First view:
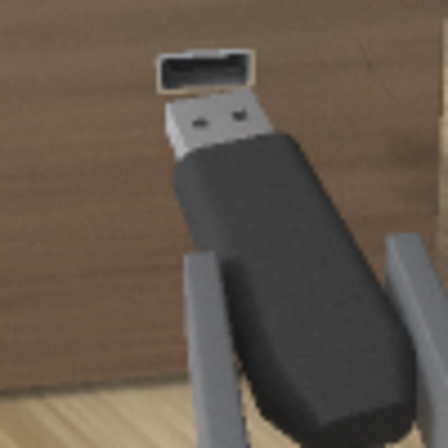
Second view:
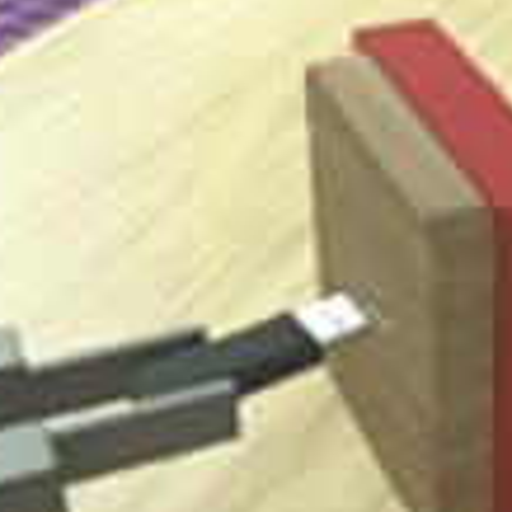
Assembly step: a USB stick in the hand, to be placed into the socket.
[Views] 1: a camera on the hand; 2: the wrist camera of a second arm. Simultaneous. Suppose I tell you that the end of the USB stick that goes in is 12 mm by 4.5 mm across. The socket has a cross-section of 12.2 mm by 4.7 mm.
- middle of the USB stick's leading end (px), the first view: (208, 108)
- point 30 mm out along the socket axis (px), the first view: (234, 217)
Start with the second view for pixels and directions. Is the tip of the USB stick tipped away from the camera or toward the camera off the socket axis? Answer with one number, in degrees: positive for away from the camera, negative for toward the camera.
7
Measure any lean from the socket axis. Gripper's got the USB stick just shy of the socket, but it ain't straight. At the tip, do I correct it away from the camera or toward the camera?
Toward
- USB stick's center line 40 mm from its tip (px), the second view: (184, 387)
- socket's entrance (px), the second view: (375, 301)
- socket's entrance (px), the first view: (205, 71)
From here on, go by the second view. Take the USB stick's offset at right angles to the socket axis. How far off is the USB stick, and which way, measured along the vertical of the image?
2.2 mm toward the bottom
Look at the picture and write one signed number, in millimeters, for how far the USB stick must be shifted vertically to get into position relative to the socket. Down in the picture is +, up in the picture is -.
-2.2 mm
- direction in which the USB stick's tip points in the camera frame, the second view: [0.78, -0.36, 0.51]
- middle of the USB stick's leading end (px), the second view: (356, 316)
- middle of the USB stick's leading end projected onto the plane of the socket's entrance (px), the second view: (375, 311)
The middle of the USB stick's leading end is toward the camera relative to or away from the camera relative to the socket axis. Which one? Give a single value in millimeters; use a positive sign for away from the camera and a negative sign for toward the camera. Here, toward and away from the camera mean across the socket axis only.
1.9
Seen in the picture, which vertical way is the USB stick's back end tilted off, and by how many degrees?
Down, 8°
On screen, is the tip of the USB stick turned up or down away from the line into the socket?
up
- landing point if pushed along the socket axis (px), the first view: (205, 90)
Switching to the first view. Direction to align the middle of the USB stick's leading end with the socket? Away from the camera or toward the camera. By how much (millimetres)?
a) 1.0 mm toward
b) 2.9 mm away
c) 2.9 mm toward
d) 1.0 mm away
c
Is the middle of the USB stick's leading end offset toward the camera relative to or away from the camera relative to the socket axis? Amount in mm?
away, 2.9 mm
